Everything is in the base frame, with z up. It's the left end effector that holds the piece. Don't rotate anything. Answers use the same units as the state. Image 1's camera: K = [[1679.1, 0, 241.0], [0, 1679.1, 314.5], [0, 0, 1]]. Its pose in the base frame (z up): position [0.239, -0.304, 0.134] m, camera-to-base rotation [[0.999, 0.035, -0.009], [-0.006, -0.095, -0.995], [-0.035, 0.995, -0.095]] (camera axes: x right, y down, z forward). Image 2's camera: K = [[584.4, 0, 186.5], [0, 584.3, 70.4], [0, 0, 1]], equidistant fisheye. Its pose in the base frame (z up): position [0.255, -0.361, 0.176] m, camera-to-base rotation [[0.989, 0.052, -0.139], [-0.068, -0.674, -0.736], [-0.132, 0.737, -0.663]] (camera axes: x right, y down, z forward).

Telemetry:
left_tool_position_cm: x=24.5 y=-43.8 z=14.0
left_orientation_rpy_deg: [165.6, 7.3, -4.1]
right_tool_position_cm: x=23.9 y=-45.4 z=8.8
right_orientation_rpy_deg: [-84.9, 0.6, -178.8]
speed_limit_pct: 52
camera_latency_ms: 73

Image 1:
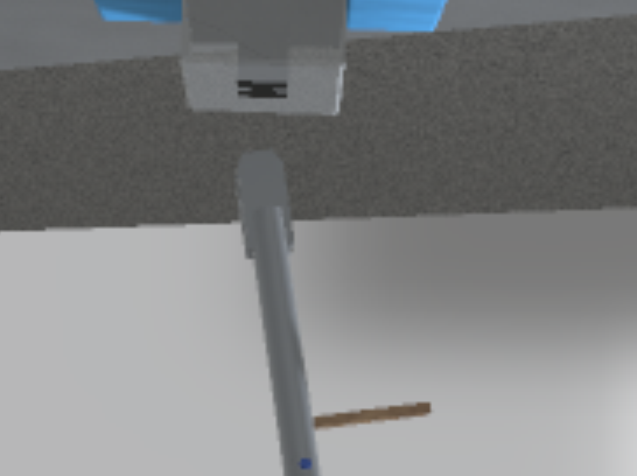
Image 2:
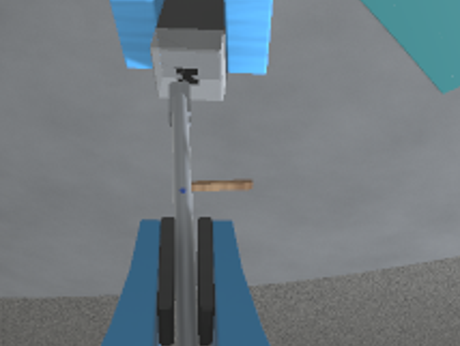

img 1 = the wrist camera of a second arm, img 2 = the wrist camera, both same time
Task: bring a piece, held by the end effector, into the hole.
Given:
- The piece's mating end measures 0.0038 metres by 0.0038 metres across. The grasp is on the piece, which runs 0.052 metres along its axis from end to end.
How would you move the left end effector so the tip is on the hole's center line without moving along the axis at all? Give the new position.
x=24.5 y=-44.2 z=14.0
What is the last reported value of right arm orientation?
[-84.9, 0.6, -178.8]
